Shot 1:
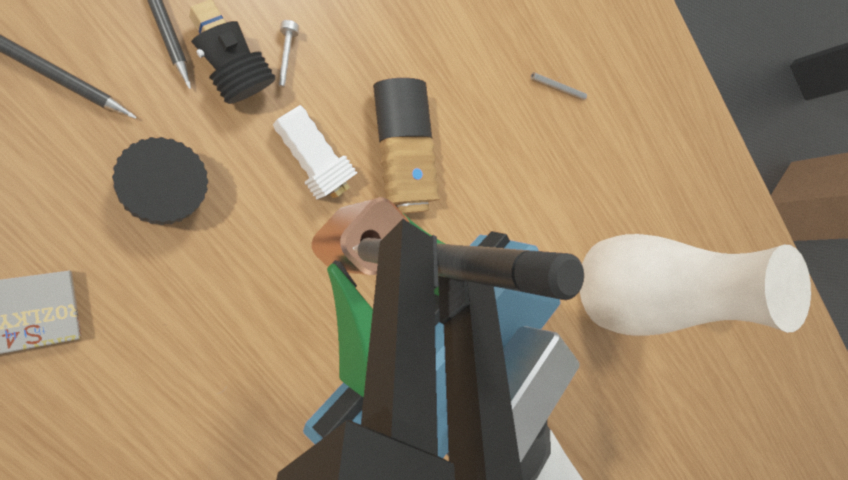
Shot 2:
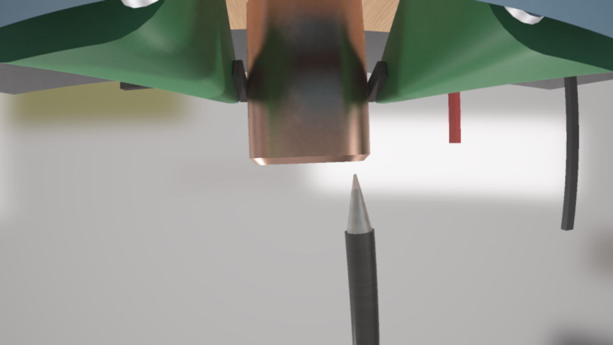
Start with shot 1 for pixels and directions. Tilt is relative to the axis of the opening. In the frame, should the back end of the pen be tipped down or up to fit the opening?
up
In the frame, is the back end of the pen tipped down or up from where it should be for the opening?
down
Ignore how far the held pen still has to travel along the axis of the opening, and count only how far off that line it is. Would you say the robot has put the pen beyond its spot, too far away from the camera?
No
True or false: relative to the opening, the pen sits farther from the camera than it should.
False
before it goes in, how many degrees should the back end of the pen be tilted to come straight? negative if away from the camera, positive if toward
-2°
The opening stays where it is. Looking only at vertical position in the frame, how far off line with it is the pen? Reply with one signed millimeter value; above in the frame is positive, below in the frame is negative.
-2.4 mm
